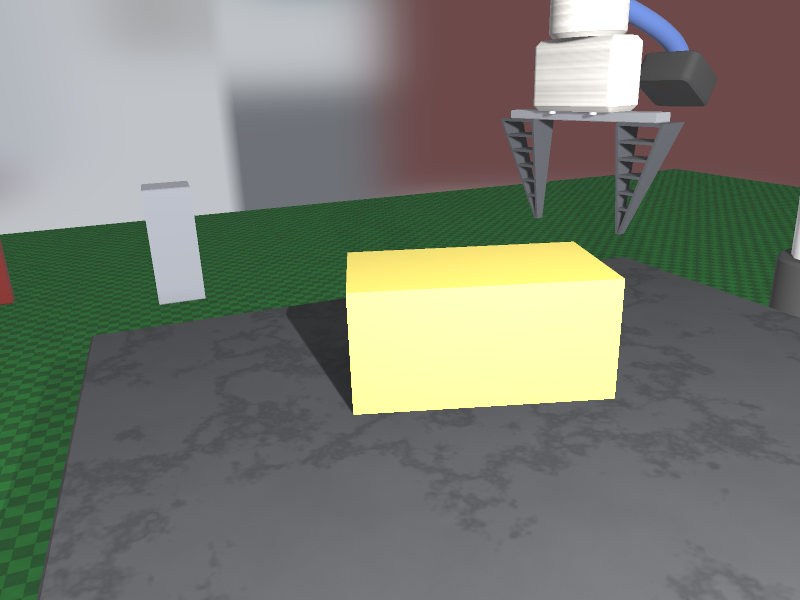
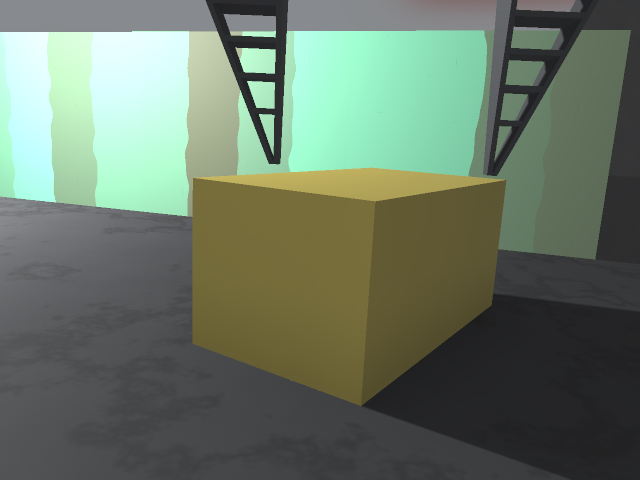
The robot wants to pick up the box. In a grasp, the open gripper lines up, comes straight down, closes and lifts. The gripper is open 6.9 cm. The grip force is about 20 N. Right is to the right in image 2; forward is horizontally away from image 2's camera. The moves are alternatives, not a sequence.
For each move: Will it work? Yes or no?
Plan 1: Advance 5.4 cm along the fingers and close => No
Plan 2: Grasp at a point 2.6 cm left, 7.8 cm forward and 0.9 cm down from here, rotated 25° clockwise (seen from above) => No
